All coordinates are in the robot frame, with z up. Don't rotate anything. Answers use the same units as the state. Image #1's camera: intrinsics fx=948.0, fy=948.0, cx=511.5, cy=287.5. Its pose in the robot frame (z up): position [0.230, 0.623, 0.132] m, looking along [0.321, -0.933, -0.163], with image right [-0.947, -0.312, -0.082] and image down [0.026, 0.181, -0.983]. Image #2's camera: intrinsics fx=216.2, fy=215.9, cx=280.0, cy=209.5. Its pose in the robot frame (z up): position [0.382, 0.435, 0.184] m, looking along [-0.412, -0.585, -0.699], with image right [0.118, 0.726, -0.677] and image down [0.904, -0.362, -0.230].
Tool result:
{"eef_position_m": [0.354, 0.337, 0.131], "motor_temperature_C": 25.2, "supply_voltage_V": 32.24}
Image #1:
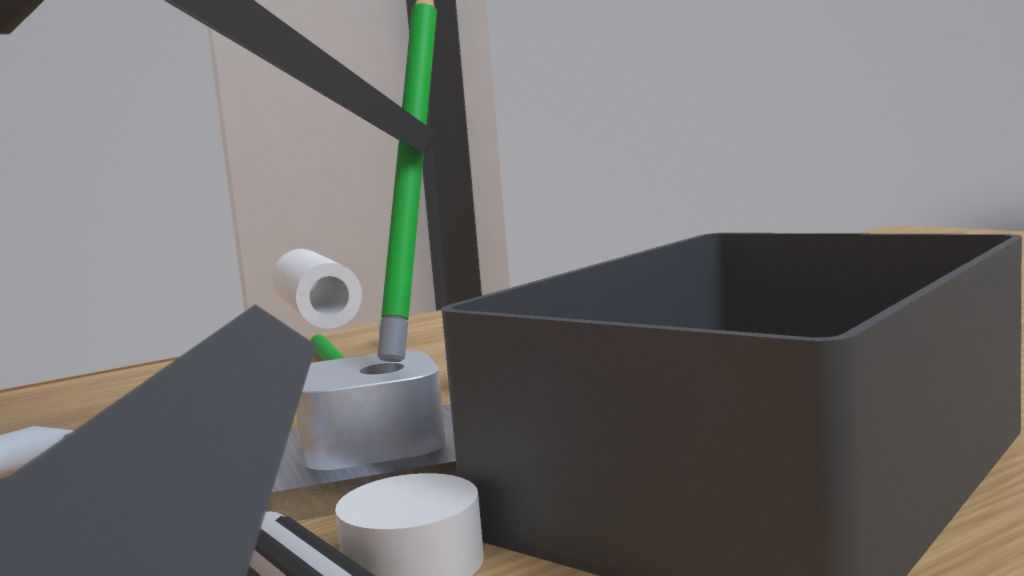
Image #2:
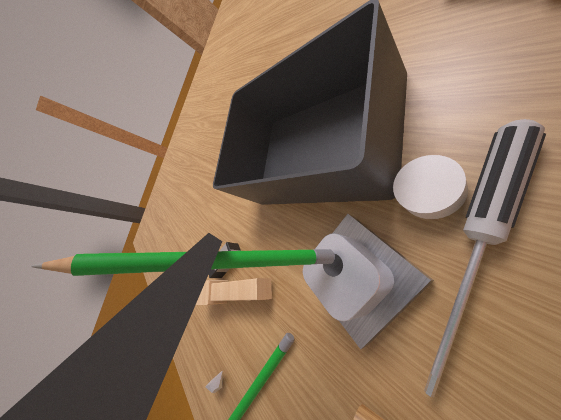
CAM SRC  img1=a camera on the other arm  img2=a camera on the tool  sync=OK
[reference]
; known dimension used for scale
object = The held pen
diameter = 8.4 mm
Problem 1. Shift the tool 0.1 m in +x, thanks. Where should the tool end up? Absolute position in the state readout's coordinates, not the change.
[0.454, 0.337, 0.131]
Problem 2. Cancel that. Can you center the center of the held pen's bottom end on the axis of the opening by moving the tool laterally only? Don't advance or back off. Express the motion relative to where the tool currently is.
[0.004, -0.002, 0.000]
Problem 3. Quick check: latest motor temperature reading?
25.2 C
